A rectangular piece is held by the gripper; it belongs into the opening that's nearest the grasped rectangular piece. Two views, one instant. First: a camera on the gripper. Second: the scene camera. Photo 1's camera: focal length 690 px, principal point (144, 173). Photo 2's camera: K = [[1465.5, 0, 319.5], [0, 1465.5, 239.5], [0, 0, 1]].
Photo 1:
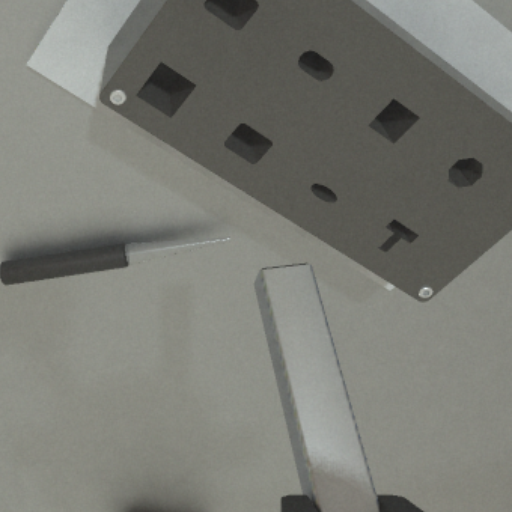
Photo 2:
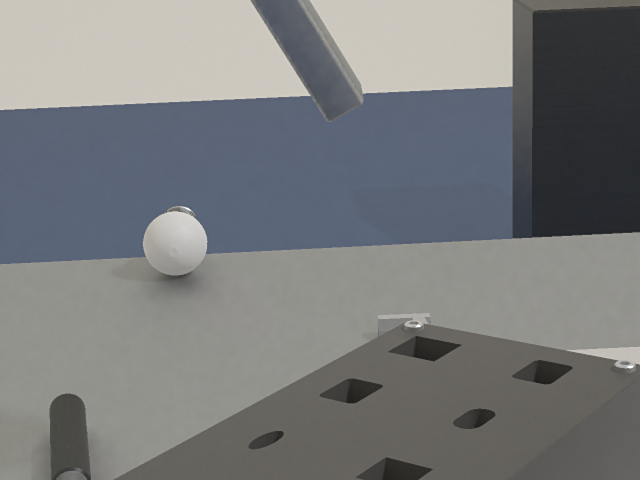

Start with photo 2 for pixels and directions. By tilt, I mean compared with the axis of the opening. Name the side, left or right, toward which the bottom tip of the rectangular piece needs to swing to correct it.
left
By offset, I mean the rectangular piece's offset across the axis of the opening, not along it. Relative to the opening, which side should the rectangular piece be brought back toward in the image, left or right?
Left
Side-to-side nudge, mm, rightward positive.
-0.8 mm
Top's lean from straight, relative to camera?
9.5° toward the camera.
